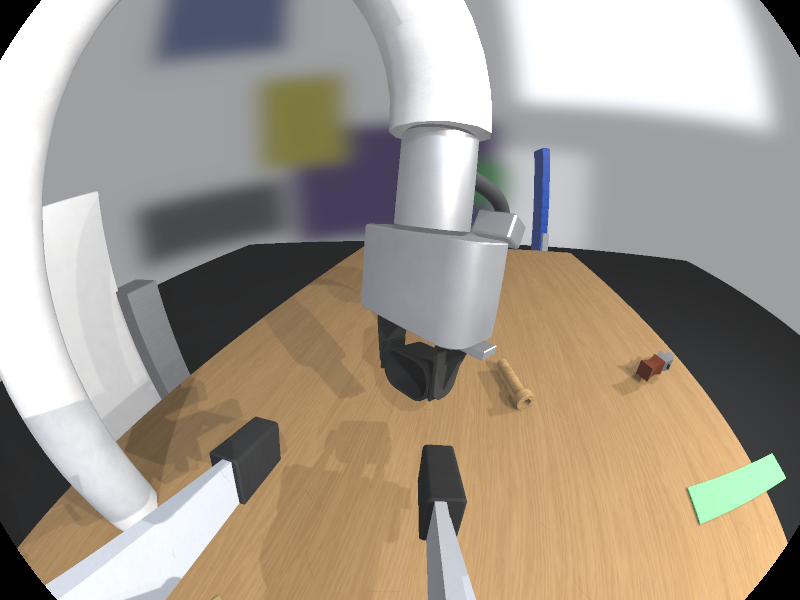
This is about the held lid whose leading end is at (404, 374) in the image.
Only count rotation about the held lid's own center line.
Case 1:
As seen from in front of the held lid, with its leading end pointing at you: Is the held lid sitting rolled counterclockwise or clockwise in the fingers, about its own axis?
counterclockwise

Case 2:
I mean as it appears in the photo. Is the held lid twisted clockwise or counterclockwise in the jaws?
counterclockwise
